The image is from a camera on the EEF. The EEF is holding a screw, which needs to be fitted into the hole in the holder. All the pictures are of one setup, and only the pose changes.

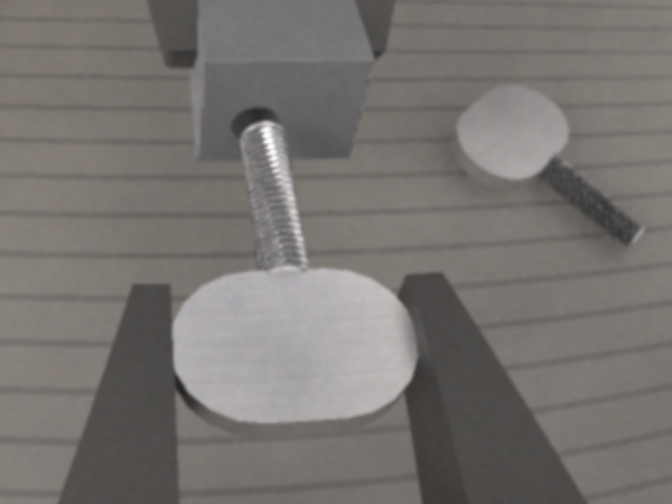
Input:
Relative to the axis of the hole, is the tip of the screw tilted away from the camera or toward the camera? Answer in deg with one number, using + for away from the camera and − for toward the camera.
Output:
-1
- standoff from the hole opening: 4.5 mm

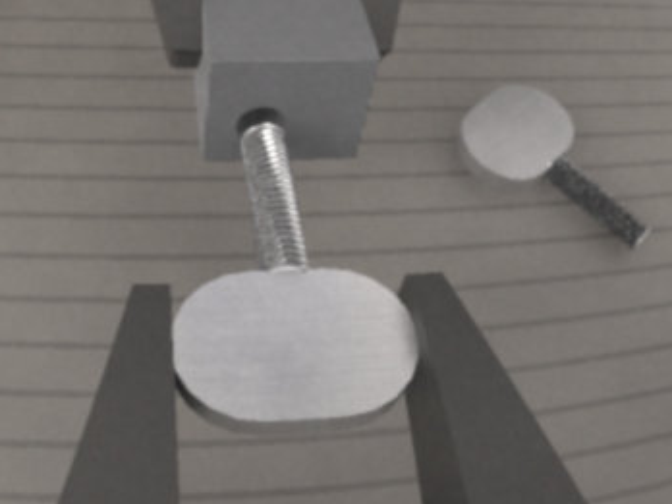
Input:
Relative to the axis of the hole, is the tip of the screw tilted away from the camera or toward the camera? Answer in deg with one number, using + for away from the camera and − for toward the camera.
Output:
0
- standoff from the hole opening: 3.4 mm

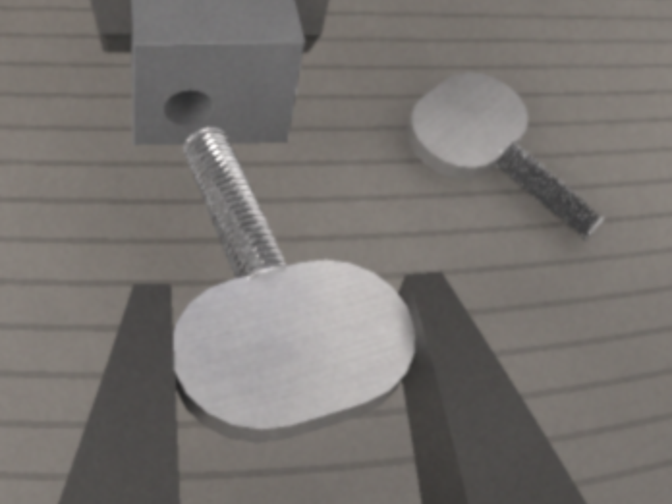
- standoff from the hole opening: 8.1 mm

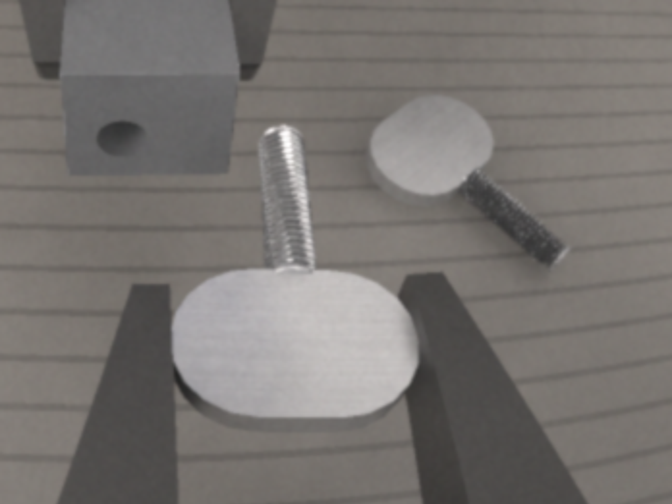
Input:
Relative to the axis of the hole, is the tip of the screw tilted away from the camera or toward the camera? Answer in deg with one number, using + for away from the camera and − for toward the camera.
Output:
2
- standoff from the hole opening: 0.4 mm

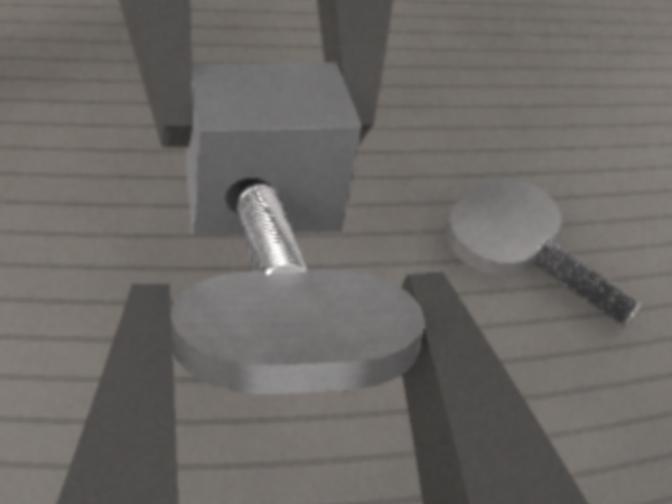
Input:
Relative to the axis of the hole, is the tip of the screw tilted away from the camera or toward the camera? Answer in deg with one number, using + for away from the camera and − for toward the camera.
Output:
15
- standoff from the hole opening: 1.6 mm

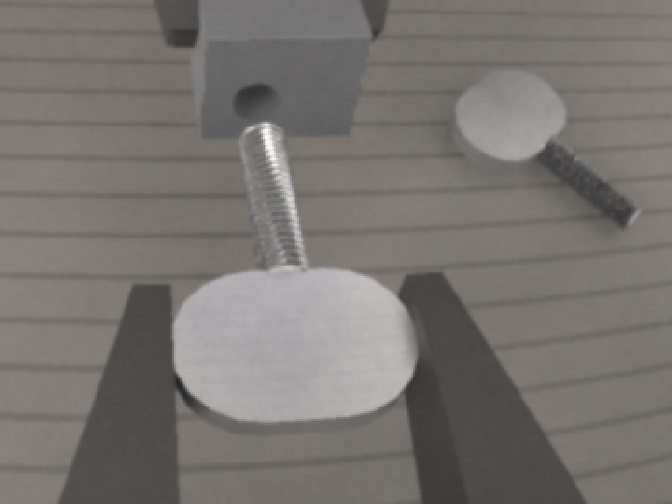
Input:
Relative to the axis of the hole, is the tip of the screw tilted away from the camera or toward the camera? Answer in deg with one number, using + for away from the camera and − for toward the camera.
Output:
0
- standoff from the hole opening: 8.9 mm

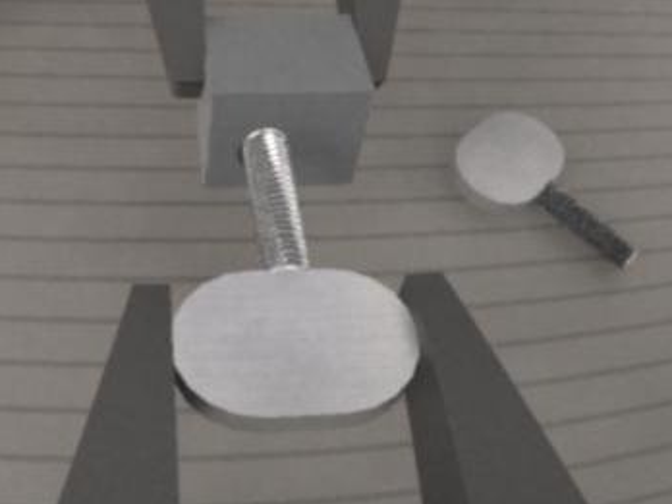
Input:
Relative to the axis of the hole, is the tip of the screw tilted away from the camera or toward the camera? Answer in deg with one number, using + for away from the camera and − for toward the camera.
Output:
1
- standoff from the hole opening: 5.1 mm

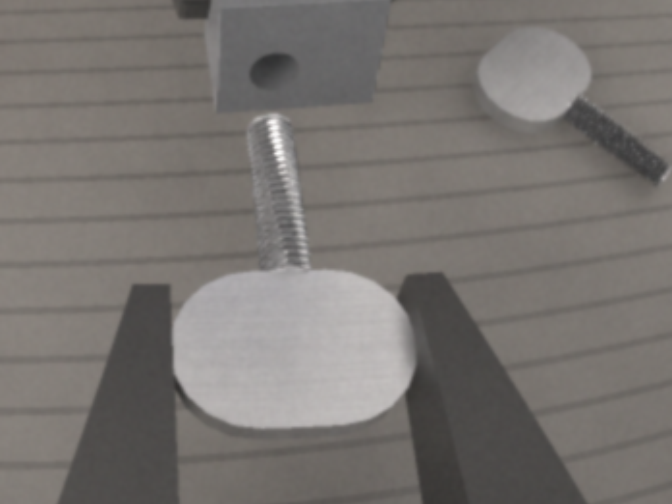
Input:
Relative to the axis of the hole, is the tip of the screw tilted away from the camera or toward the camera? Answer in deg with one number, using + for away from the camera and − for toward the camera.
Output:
-3
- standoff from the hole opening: 7.5 mm
